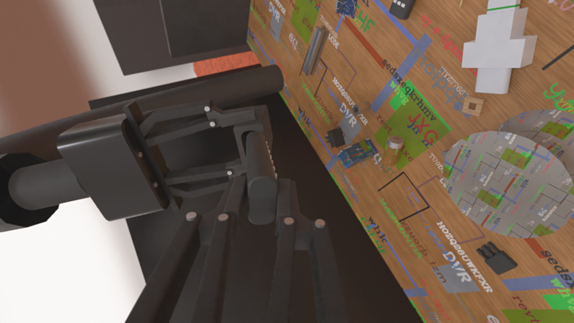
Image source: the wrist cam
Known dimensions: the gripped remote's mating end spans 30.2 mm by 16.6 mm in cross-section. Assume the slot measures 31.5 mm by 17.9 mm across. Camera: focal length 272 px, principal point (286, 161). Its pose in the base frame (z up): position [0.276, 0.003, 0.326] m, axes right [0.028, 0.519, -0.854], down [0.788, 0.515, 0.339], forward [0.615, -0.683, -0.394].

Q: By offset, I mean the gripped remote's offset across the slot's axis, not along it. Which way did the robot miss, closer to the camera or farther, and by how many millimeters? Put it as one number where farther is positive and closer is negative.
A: -5.3 mm
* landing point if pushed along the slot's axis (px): (256, 141)
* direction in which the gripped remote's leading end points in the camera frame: [-0.15, -0.34, 0.93]
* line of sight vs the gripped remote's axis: 17 deg
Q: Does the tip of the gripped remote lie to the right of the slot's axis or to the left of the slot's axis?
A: right
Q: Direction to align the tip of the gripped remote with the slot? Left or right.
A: left
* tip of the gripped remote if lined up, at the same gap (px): (250, 151)
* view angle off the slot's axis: 27 deg
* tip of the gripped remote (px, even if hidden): (255, 147)
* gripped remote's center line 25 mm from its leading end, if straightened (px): (252, 160)
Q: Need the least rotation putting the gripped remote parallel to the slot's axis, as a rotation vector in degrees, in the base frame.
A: [9, 6, -7]
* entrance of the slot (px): (252, 145)
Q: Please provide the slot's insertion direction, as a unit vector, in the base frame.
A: [0.15, -0.84, -0.51]
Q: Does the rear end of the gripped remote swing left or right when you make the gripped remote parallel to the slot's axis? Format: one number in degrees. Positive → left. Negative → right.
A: 6
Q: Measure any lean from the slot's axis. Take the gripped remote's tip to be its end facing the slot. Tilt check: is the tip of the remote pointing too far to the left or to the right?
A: left
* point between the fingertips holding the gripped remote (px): (262, 187)
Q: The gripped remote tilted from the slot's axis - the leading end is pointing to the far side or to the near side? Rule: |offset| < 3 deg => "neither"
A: far side
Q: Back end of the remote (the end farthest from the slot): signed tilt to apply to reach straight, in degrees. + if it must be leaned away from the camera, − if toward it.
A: 11°
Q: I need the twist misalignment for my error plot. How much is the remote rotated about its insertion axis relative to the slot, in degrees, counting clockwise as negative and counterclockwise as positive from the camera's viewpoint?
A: -12°
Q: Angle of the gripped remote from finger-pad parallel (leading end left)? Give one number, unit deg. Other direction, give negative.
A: 8
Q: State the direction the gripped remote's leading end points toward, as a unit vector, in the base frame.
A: [0.30, -0.89, -0.35]
